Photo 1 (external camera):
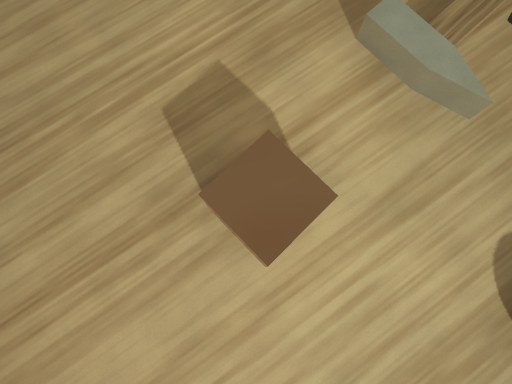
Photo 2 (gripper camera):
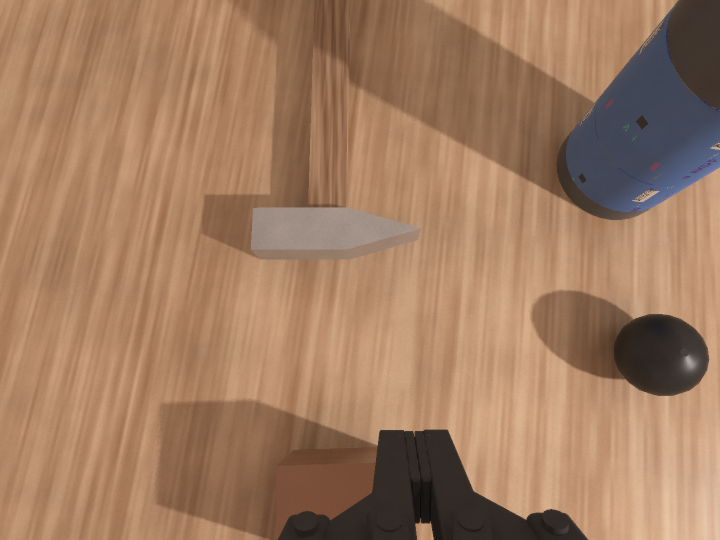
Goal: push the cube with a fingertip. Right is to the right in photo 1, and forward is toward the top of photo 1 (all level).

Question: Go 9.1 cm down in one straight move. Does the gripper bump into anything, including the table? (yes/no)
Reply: no
